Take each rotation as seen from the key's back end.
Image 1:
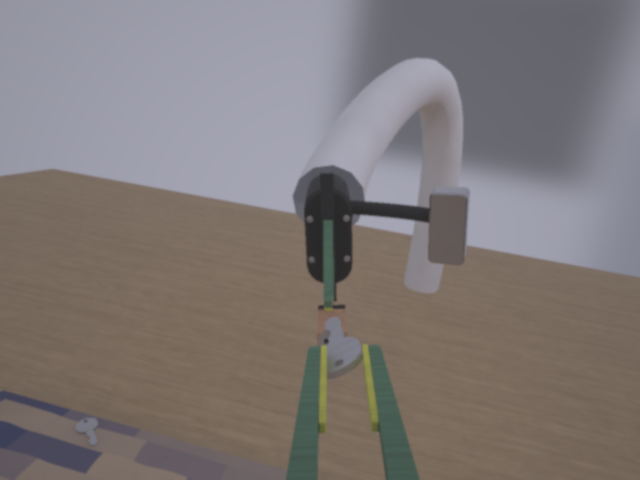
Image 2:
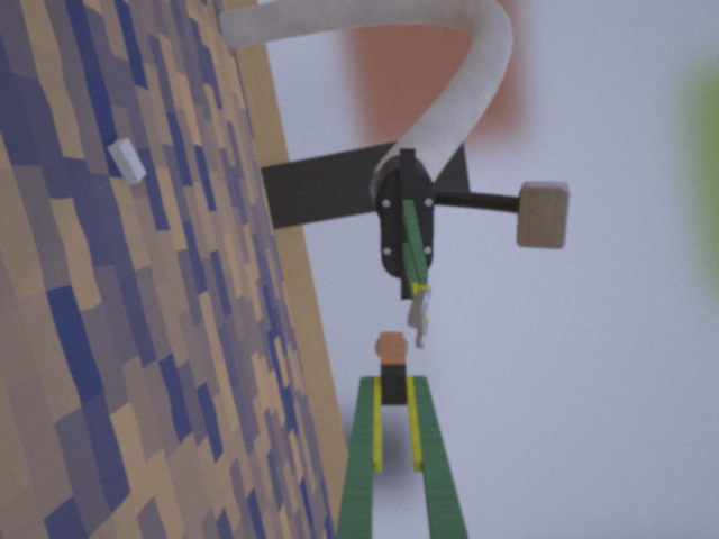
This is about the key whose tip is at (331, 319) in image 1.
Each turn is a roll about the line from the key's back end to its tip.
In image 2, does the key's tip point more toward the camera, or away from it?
toward

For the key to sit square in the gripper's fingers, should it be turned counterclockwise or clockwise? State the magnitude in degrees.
clockwise, 23 degrees
